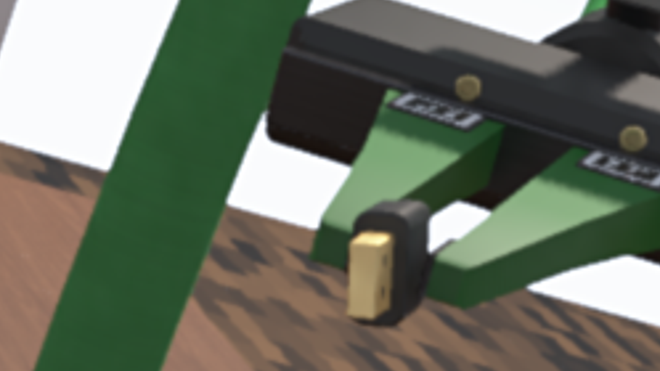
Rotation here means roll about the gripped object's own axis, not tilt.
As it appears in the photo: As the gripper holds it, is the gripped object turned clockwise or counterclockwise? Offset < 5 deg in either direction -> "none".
counterclockwise
